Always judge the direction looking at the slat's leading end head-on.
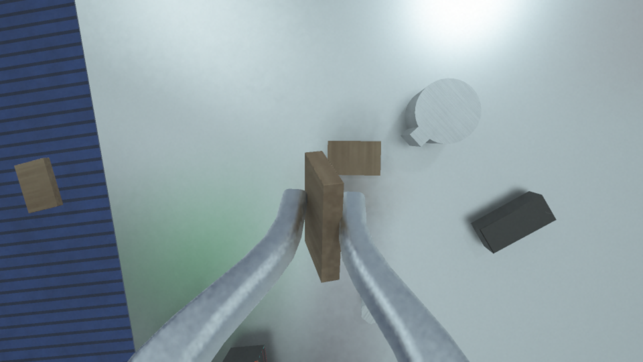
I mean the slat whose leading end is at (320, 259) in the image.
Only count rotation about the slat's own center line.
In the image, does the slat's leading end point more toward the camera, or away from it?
Away
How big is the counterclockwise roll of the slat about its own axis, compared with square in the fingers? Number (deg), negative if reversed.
-19
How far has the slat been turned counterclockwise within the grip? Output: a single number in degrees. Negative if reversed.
-19
